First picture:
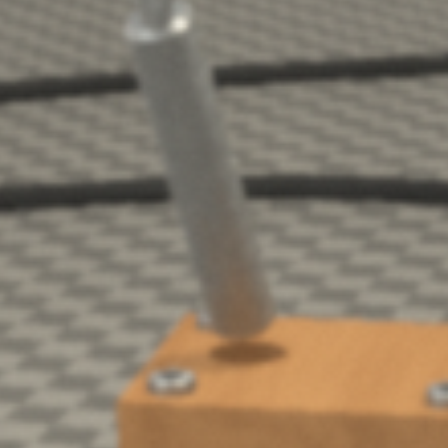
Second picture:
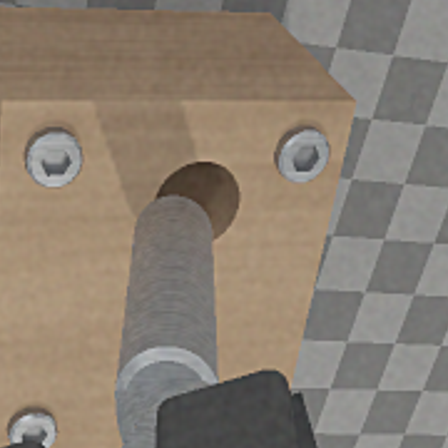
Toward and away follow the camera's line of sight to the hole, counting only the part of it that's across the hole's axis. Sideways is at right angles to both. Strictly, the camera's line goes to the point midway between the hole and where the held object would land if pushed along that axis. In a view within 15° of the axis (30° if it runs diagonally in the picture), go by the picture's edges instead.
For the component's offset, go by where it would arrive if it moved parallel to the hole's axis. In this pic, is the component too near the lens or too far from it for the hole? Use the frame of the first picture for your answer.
Too near
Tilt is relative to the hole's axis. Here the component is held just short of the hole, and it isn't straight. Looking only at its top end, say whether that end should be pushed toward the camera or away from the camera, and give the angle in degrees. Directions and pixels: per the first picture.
Away from the camera, 18°
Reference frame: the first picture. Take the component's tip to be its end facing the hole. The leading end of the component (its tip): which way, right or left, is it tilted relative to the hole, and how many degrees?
Right, 13°
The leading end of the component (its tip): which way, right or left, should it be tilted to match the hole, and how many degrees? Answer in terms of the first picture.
Left, 13°
